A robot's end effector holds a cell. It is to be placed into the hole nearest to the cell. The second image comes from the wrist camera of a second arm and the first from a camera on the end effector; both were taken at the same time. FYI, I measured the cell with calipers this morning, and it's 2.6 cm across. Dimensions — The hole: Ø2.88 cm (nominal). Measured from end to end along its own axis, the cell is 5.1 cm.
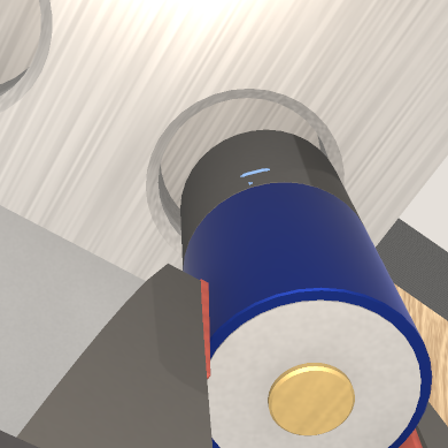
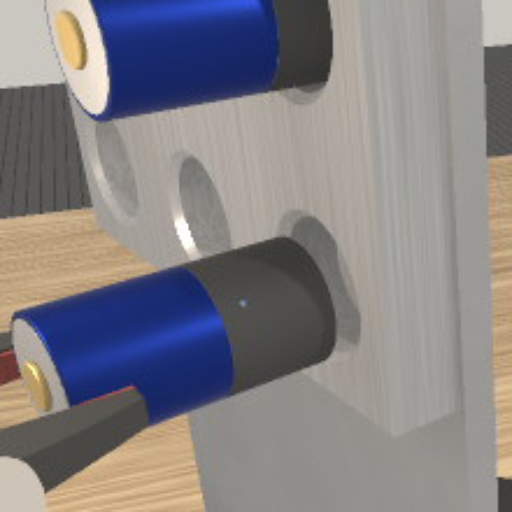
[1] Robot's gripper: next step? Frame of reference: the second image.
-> Move the cell 0.1 cm toward the top of the picture and 0.2 cm further from the camera. Then push it straight in.
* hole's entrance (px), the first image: (244, 187)
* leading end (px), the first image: (260, 207)
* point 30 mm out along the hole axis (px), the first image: (259, 270)
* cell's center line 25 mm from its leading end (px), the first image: (280, 282)
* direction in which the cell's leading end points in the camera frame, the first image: [-0.01, -0.49, 0.87]
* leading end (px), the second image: (301, 299)
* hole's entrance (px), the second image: (316, 288)
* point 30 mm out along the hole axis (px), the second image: (173, 332)
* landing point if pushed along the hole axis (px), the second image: (323, 292)
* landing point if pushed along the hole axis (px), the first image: (258, 195)
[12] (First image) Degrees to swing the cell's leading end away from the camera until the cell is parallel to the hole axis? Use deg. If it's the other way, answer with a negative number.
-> 1
